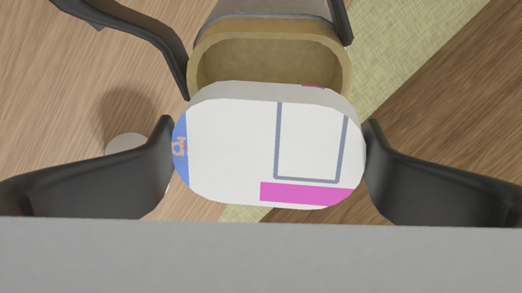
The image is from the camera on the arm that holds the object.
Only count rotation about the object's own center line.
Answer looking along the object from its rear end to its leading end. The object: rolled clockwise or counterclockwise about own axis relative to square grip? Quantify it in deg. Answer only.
2° clockwise
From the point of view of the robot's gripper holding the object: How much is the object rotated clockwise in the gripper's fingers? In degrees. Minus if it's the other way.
2
